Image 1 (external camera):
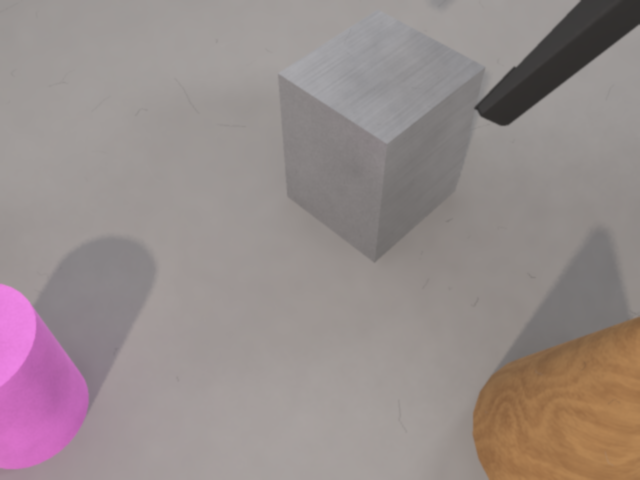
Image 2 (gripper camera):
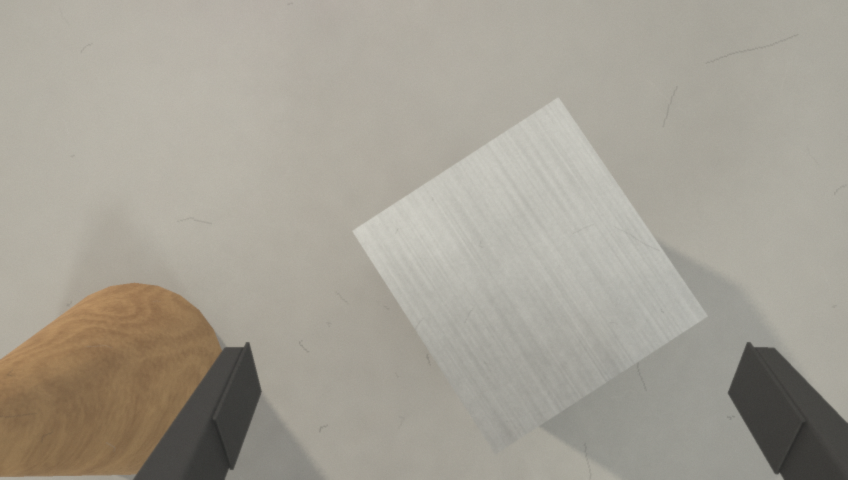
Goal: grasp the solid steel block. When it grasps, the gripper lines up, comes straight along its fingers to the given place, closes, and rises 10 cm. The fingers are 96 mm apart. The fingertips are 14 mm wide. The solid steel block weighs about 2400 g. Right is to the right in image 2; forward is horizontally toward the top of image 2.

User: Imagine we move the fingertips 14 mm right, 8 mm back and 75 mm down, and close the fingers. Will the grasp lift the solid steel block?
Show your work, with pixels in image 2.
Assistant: Open fingertips: [370, 353] and [658, 353]
Their height above the table: 27 mm
Way in: clear.
The fingers overlap it by 37 mm from their tips.
They meet a corner or a slope.
That's too steep for friction to hold.
Answer: No.
